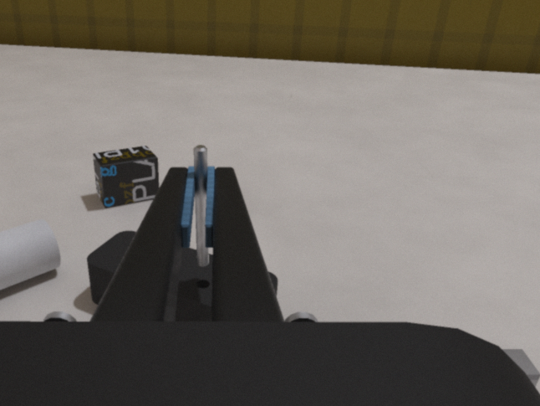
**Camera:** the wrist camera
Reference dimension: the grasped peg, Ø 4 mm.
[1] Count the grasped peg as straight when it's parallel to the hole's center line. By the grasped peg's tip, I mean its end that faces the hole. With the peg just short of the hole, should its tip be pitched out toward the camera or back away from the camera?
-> Out toward the camera
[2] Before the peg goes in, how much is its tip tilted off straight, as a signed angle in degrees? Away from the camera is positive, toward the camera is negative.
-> +2°
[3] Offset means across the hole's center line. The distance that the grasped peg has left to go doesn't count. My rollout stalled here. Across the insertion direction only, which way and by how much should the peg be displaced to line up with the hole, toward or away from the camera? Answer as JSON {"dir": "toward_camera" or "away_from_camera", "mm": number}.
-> {"dir": "toward_camera", "mm": 2.3}
